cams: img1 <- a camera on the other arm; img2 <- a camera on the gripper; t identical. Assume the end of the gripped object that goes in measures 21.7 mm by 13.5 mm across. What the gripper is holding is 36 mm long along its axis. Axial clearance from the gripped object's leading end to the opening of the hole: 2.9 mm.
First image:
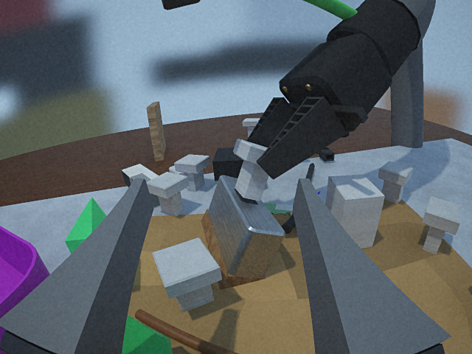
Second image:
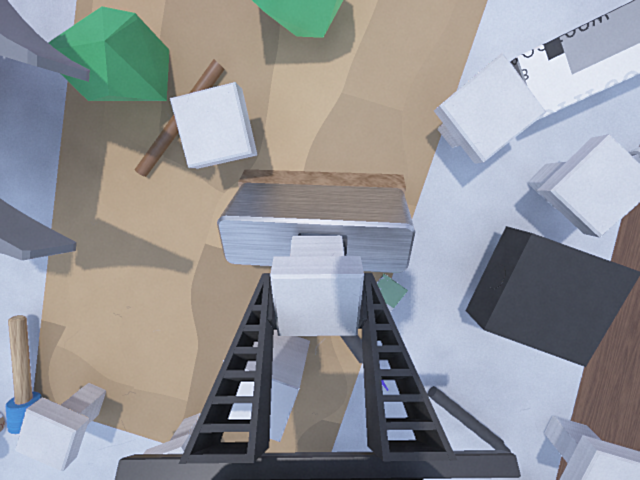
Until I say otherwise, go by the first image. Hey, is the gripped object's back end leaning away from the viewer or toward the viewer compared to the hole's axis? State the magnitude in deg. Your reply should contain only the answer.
Away, 5°
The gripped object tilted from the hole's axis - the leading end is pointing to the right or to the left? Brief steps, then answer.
Leading end at [247, 194]
30 mm back along its center line: [260, 155]
If it were straight, that would be at [261, 156]
The difference has a component of 1.8 px to the left
At about 1.41 px/mm, that's 1.8 / 1.41 = 1.3 mm
Its back end leans asin(1.3 / 30) = 2° that way, so its leading end points to the right
So: Right
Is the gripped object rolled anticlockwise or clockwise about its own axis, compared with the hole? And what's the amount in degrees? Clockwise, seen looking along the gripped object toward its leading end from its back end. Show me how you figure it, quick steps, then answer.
Across its leading end, its midline runs from [238, 192] to [255, 195]
Matched to the hole, that would run from [238, 192] to [255, 195]
So it's rolled about 0°
So: 0°
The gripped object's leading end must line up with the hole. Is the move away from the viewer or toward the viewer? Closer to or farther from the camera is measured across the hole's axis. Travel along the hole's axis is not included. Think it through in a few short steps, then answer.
The first image: leading end at [247, 194], hole at [245, 196]
The second image: leading end at [317, 248], hole at [322, 246]
Let g be the gap along the axis, d the offset away from the first image's camera, and s the offset to the right in the first image
s ≈ 0.1 mm
In the first image it looks 1.9 mm out along the axis: 0.94 g + 0.34 d = 1.9
In the second image it looks -2.4 mm across the axis (right is positive): 0.94 d - 0.33 s = -2.4
Solving: g = 2.9 mm, d = -2.5 mm
So: Away
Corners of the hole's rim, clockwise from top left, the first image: [233, 188], [249, 192], [258, 205], [241, 201]
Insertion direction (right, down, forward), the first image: [-0.33, 0.90, 0.27]
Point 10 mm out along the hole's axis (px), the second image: [320, 260]
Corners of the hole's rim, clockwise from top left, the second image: [297, 232], [347, 235], [346, 259], [299, 257]
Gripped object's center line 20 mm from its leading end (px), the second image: [317, 278]
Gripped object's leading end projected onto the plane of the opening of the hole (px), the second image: [317, 244]
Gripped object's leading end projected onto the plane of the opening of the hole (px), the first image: [245, 197]
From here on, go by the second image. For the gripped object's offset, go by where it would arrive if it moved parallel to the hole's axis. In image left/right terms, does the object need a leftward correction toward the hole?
No
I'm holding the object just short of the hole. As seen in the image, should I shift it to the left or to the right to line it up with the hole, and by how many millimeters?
To the right, 2.4 mm
